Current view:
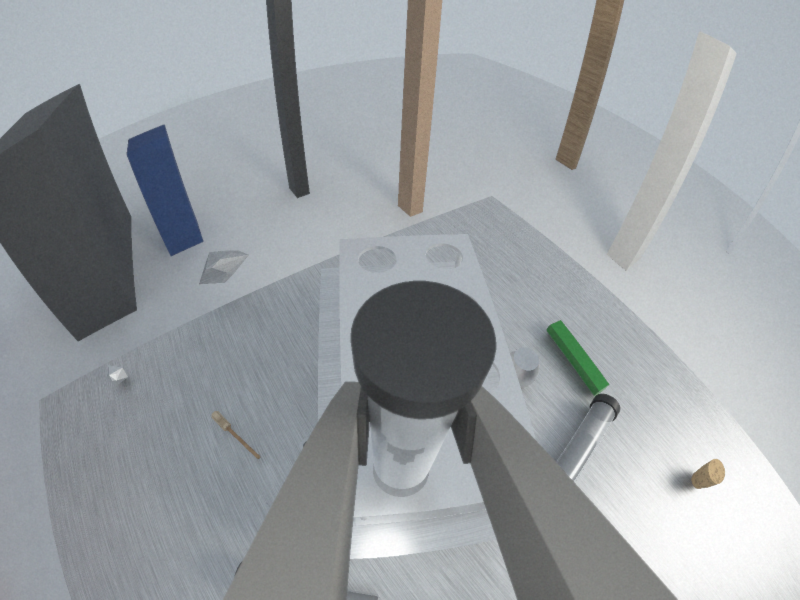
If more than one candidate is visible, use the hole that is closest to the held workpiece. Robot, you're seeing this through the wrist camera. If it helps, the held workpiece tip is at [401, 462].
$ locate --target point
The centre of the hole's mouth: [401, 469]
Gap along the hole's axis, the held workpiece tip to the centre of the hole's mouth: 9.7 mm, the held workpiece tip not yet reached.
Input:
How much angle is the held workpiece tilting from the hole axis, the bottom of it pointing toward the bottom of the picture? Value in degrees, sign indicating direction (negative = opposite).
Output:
0
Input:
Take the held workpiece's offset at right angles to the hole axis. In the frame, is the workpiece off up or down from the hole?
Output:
up
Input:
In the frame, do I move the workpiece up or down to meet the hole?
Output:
down
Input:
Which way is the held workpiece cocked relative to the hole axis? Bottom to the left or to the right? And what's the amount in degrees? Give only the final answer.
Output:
0°
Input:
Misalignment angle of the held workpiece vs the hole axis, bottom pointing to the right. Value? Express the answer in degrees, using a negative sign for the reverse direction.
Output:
0
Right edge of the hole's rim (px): [429, 469]
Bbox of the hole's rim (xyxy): [372, 443, 429, 496]
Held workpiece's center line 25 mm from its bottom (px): [404, 448]
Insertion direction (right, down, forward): [-0.04, 0.64, 0.76]
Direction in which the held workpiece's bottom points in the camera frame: [-0.04, 0.64, 0.76]
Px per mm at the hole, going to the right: 1.9
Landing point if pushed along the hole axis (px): [401, 467]
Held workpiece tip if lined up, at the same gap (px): [401, 465]
